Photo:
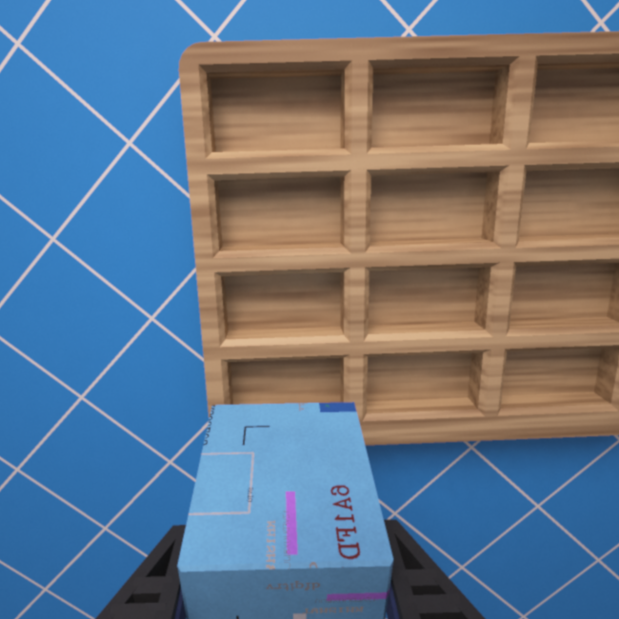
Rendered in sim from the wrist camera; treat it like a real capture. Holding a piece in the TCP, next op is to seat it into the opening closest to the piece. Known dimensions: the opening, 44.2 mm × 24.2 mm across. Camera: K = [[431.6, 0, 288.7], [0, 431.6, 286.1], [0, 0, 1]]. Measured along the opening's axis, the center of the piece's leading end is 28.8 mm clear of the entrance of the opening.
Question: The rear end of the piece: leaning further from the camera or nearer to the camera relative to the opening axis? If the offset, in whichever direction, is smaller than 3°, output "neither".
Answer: further
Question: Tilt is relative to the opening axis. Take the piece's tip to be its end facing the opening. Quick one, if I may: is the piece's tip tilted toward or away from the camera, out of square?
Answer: Toward
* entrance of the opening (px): x=286, y=391
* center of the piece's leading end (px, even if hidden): x=283, y=431
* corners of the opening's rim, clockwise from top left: x=226, y=364, x=344, y=359, x=344, y=417, x=230, y=421
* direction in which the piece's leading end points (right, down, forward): [-0.02, -0.40, 0.91]
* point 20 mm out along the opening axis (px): x=287, y=420
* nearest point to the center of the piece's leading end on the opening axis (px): x=288, y=436
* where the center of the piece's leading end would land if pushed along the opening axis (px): x=282, y=387
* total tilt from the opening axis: 9°
